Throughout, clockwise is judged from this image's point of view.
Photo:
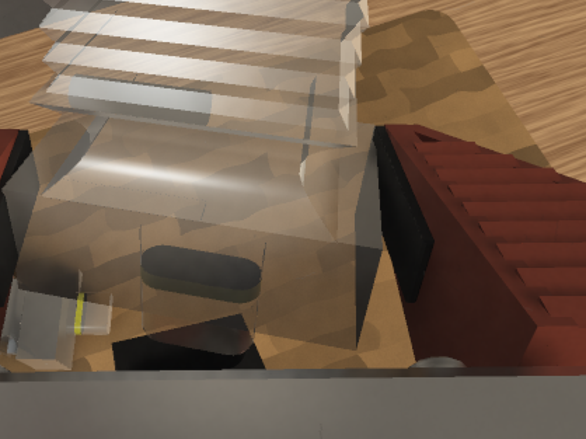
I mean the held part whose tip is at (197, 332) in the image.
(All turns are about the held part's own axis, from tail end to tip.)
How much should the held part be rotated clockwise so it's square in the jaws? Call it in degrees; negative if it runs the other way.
-12
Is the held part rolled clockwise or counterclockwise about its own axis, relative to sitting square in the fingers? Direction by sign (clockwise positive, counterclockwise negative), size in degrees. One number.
12
